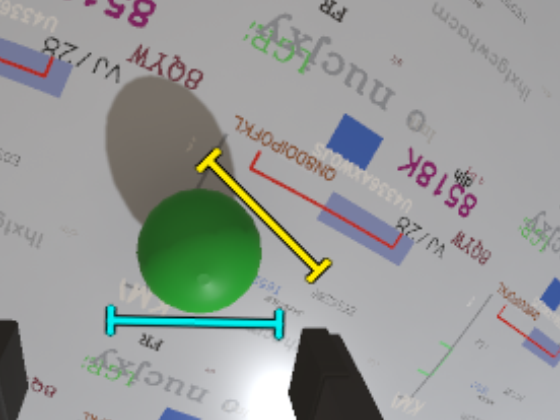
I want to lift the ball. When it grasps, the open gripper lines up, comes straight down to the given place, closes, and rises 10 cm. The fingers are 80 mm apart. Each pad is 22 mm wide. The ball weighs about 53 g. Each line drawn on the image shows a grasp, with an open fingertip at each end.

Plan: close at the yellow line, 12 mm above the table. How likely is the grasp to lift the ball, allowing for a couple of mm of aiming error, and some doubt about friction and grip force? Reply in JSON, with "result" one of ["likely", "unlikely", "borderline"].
{"result": "unlikely"}
